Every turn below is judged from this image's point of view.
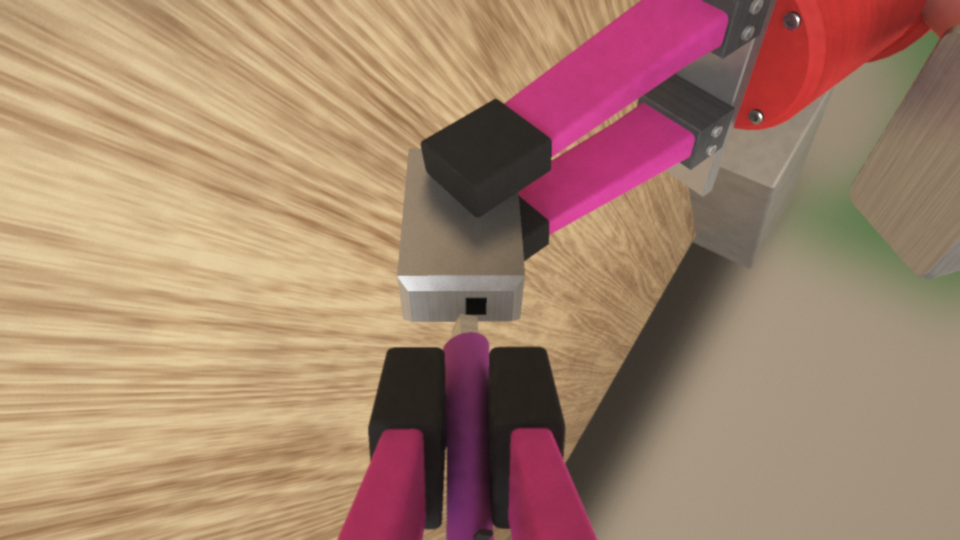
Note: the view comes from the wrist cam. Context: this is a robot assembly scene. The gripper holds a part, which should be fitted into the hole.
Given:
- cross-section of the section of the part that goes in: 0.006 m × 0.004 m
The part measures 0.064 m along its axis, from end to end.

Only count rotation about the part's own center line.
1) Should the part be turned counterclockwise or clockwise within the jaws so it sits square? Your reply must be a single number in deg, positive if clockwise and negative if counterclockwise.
-18
